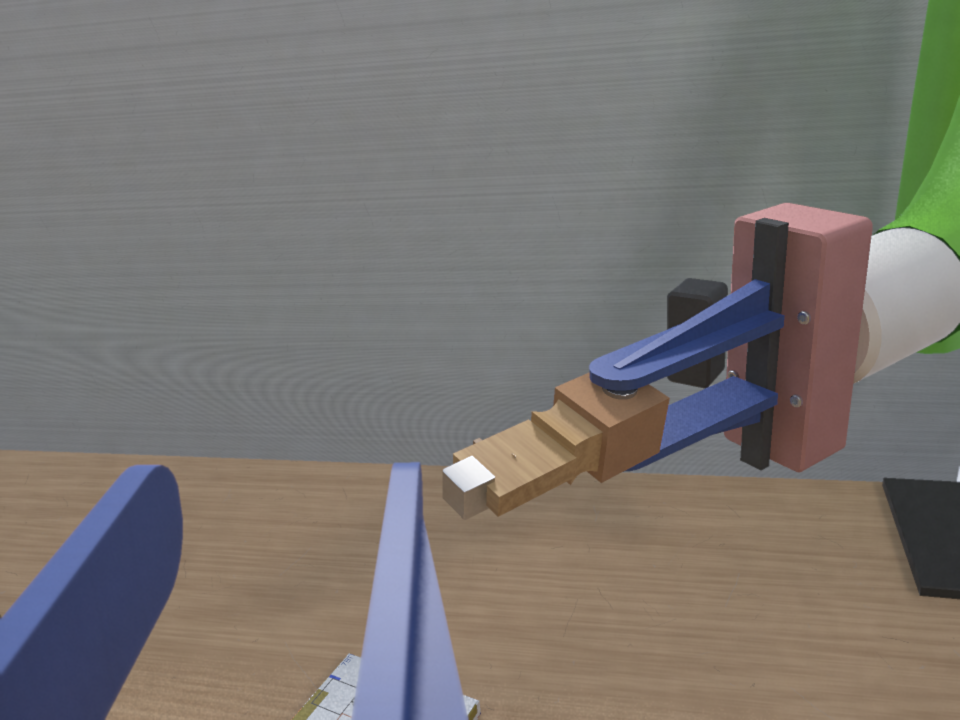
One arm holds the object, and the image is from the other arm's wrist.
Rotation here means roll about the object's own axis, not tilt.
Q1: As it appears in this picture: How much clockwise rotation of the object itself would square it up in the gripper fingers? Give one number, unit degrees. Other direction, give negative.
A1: -11
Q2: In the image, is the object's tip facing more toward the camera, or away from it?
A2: Toward
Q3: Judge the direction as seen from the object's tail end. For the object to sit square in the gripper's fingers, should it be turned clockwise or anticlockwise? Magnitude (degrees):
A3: Clockwise, 11°
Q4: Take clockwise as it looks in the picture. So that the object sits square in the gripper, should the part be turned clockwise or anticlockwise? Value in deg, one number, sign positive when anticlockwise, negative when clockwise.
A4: +11
